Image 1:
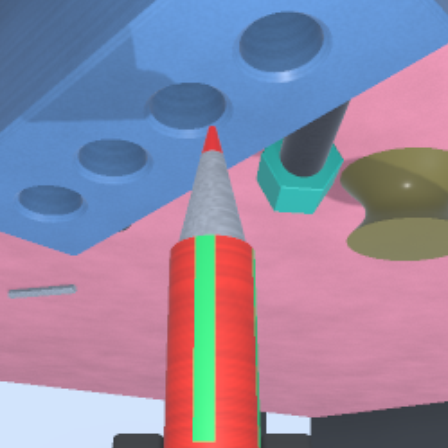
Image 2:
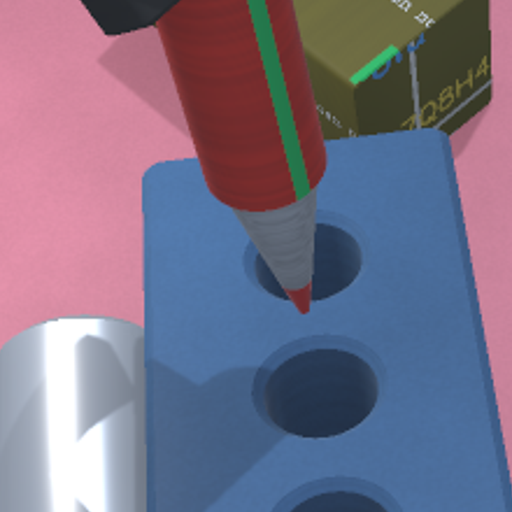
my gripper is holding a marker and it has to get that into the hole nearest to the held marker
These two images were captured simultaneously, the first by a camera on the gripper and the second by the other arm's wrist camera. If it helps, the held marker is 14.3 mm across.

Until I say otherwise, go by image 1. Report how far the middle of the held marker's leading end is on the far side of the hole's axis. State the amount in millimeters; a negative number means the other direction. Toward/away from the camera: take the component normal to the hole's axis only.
-4.8
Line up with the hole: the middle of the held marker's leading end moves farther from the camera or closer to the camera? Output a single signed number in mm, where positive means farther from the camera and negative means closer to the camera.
4.8
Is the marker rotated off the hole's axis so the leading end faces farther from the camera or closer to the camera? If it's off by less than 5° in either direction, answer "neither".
neither
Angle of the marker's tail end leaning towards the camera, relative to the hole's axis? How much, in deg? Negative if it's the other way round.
0
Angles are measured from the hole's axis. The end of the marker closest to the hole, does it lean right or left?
It leans right.
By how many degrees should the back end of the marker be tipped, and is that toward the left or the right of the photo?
3°, toward the right.
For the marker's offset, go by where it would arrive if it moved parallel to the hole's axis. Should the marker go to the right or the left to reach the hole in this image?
The left
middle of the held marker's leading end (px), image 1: (212, 127)
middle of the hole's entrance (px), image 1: (188, 112)
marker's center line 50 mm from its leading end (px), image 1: (212, 395)
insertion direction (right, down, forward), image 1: [-0.06, -0.89, 0.46]
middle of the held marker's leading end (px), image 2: (304, 309)
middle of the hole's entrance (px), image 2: (319, 385)
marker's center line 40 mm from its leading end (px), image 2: (241, 75)
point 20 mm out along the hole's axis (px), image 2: (299, 279)
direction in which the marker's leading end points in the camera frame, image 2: [0.08, 0.55, 0.83]
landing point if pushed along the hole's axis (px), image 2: (311, 349)
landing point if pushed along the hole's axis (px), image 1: (209, 95)
